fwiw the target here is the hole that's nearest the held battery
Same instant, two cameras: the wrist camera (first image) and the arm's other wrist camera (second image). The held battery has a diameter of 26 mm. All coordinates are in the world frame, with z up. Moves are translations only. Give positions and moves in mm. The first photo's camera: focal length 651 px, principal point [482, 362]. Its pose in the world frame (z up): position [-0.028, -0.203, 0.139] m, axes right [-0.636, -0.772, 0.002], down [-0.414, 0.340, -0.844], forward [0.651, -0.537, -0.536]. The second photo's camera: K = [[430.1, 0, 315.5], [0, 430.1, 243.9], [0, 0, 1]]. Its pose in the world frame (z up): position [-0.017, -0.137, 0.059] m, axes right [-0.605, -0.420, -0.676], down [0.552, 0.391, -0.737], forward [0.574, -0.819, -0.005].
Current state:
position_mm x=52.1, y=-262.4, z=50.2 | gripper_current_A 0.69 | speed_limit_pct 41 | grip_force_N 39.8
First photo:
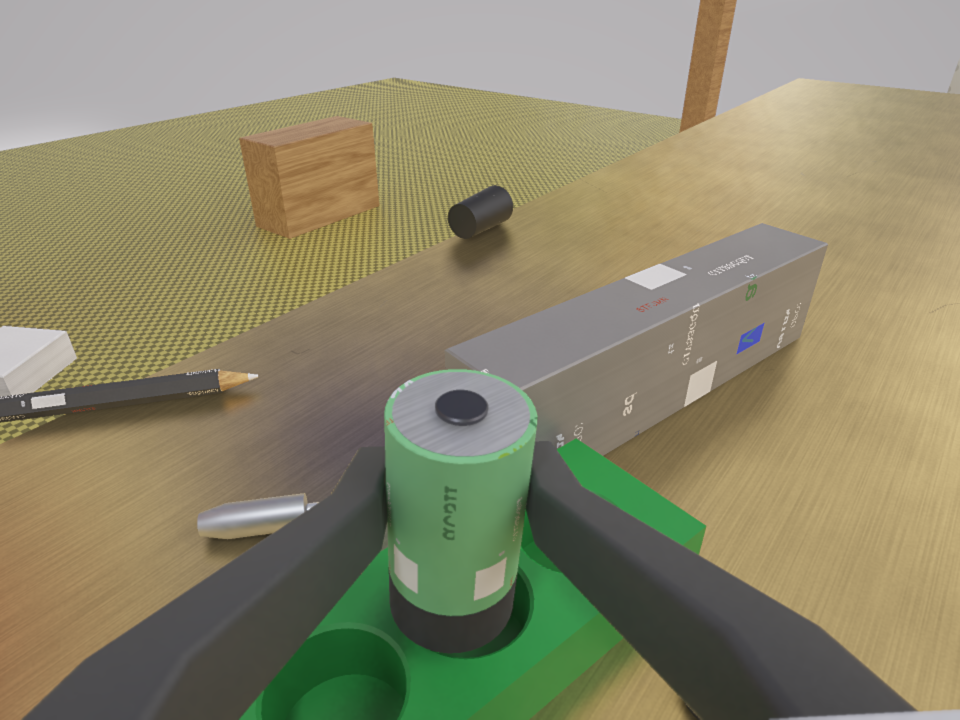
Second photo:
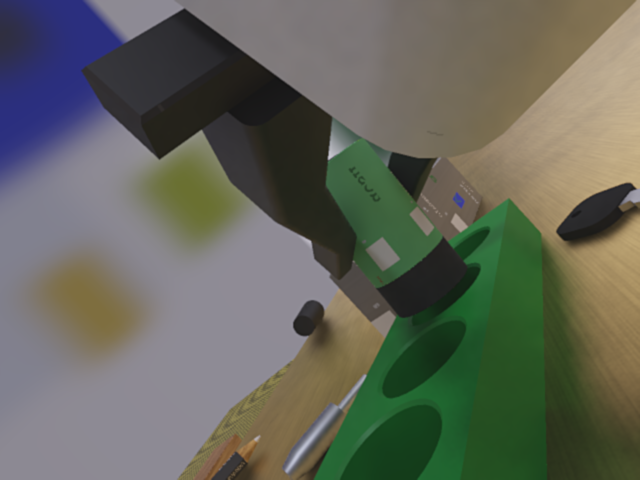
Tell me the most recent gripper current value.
0.69 A
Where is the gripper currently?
x=52.1, y=-262.4, z=50.2
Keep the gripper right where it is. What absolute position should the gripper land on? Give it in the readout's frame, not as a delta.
x=52.1, y=-262.4, z=50.2
